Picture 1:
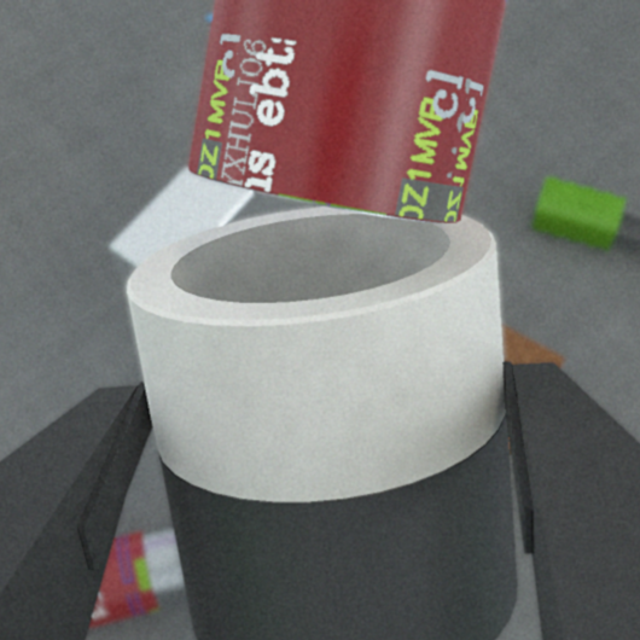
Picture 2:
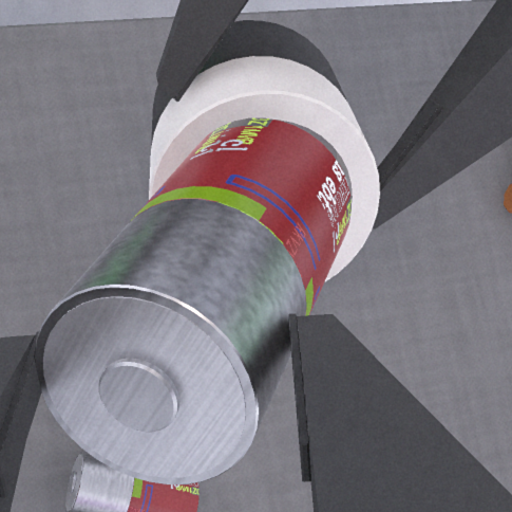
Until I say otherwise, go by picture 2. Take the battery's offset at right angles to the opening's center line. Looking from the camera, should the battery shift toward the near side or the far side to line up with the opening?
Far side
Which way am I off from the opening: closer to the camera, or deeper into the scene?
Closer to the camera.
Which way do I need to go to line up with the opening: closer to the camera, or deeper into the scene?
Deeper into the scene.
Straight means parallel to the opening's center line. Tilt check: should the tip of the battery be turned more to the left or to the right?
left
